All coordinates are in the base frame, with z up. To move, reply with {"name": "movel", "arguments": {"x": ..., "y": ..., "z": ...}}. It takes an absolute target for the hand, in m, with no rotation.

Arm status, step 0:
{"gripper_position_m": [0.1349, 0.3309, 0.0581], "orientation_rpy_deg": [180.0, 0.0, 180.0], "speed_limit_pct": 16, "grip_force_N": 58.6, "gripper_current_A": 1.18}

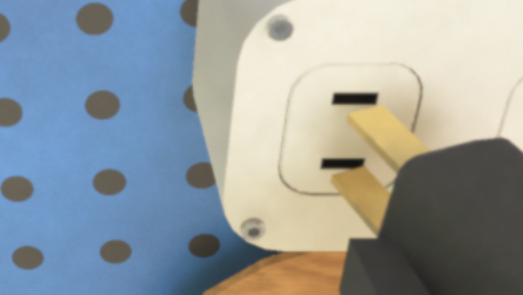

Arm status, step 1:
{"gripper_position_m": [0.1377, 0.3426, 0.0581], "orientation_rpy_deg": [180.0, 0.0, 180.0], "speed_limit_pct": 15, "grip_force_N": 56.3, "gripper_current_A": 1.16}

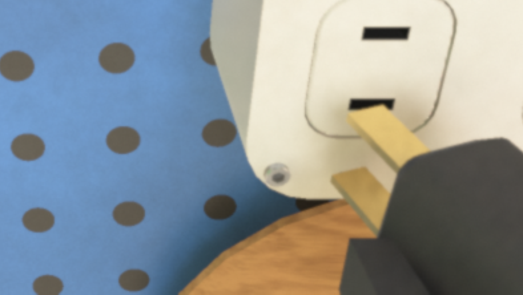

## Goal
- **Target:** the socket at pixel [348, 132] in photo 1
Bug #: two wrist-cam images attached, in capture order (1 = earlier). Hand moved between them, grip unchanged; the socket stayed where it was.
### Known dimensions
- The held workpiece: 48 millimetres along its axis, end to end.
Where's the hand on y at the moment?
0.3426
